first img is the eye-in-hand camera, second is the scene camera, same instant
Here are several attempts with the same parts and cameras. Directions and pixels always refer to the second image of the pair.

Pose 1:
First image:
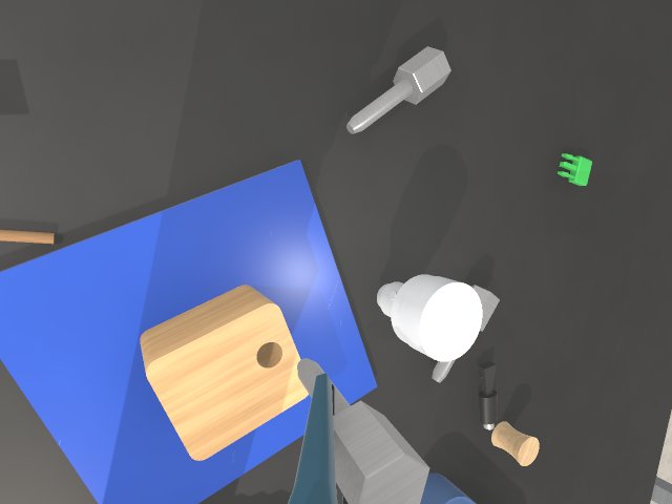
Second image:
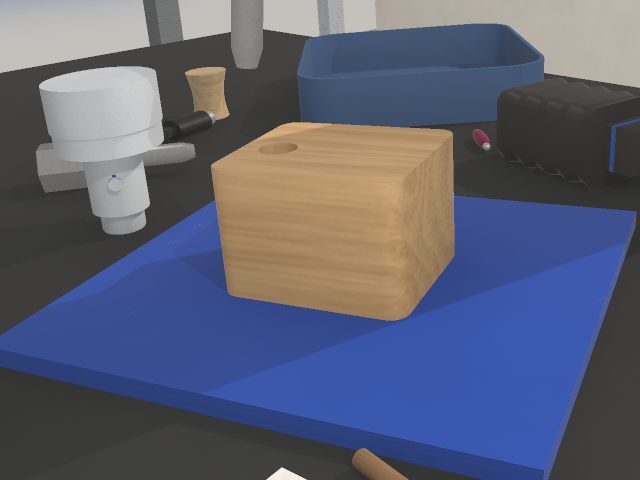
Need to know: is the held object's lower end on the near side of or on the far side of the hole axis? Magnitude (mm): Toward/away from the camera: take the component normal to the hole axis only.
far side, 3 mm
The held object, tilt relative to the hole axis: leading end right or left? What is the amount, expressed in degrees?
left, 7°
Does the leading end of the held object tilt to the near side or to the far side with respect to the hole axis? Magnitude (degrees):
near side, 1°
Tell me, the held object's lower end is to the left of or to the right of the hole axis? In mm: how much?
left, 8 mm

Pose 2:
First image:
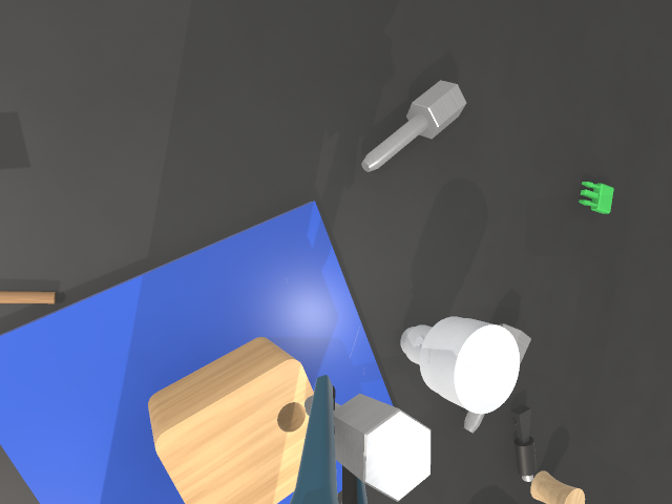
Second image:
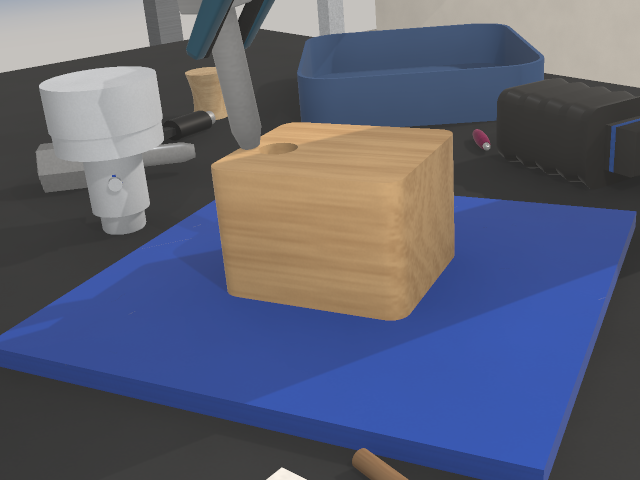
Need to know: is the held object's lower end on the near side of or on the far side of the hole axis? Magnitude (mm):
far side, 5 mm
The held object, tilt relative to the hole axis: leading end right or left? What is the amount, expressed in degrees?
right, 6°
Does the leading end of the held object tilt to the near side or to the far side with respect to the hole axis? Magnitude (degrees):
far side, 10°
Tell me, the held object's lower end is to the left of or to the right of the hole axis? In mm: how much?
left, 10 mm

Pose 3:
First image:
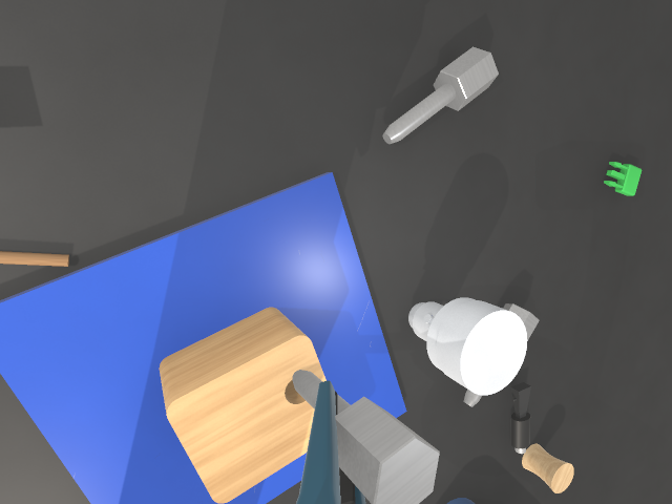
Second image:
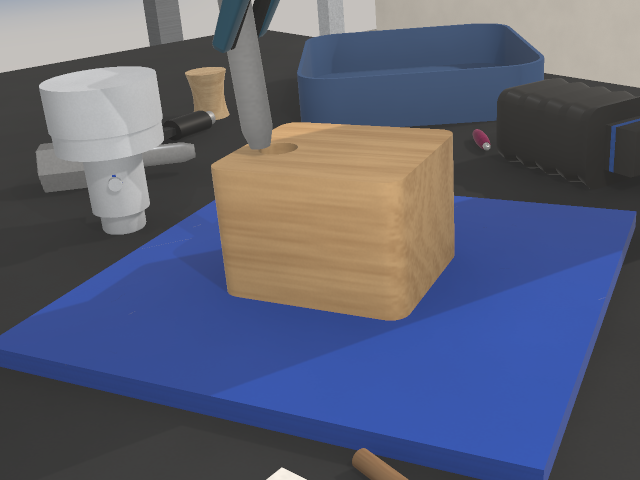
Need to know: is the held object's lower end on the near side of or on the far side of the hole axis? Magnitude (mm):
near side, 6 mm
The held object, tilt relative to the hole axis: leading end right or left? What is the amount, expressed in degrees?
right, 4°
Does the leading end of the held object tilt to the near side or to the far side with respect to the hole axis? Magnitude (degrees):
near side, 1°
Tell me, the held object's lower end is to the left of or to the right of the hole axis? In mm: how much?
left, 6 mm

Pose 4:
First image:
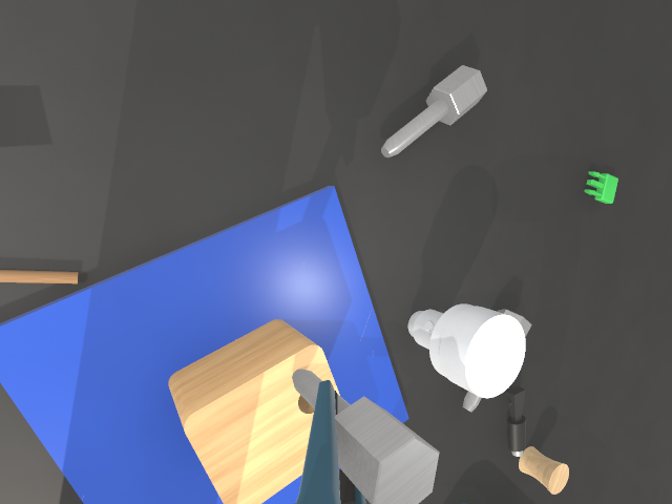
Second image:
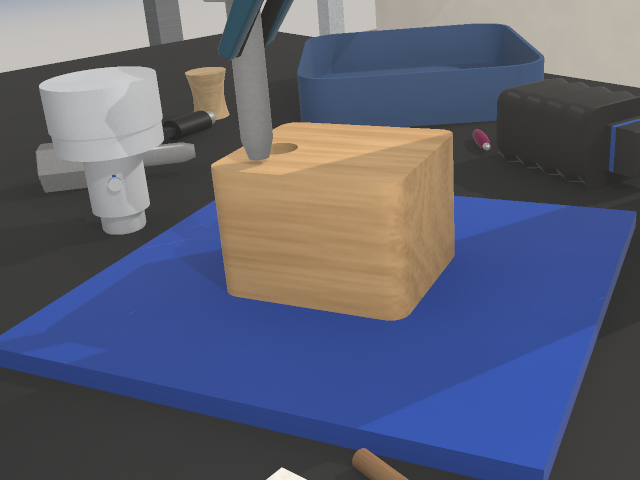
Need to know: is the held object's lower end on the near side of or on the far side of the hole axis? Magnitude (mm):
near side, 14 mm
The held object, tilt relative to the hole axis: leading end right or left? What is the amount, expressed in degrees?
0°
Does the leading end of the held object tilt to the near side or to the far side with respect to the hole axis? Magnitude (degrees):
0°
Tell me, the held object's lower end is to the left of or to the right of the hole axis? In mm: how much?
left, 7 mm
